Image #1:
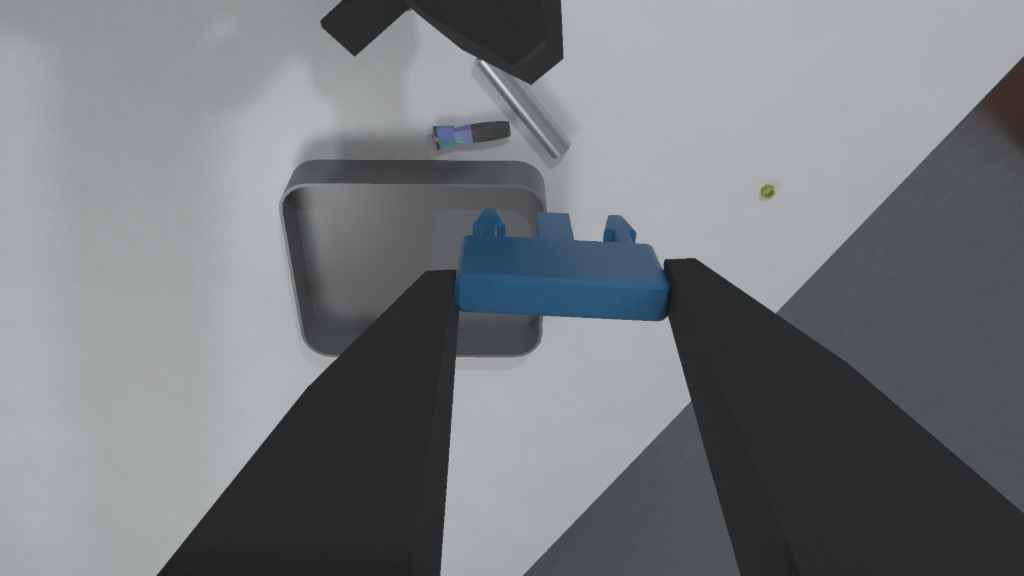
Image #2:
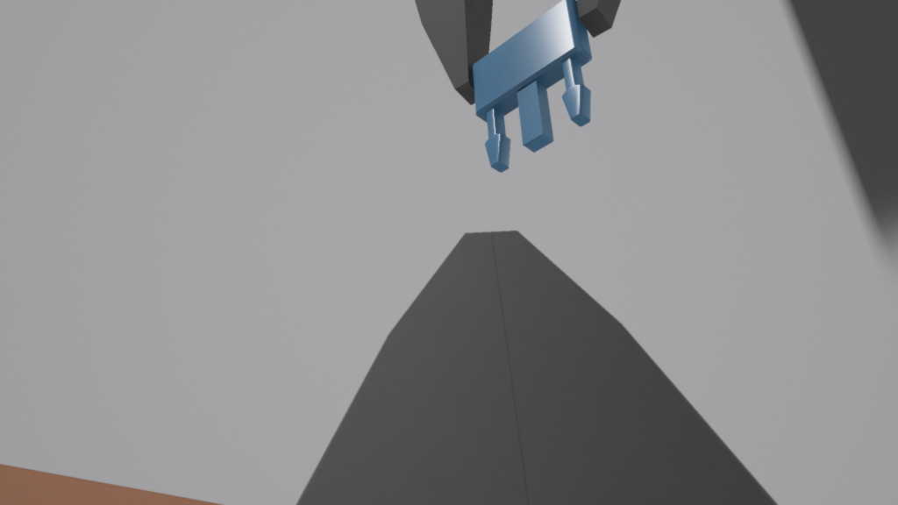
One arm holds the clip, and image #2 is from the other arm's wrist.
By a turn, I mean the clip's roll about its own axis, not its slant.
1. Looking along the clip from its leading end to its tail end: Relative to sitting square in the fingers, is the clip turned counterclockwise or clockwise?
Counterclockwise
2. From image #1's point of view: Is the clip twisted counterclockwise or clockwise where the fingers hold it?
Clockwise
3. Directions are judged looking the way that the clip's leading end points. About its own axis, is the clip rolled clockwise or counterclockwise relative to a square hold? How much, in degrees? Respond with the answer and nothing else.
6 deg clockwise
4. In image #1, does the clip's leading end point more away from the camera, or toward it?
Away
